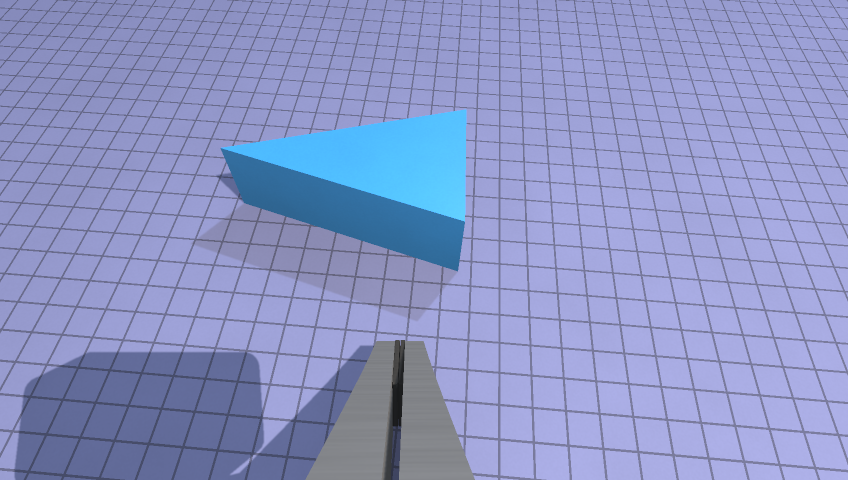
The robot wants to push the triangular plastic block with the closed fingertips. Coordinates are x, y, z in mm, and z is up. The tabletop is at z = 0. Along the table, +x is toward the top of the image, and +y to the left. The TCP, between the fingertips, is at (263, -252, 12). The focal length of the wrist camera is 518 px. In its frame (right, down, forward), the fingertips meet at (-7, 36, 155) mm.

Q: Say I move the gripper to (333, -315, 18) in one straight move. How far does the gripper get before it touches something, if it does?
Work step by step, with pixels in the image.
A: Path of the gripper's tip: (400, 359) to (576, 172)
Height above the table: 12 mm to 18 mm
Nothing is in the way.
Answer: All the way
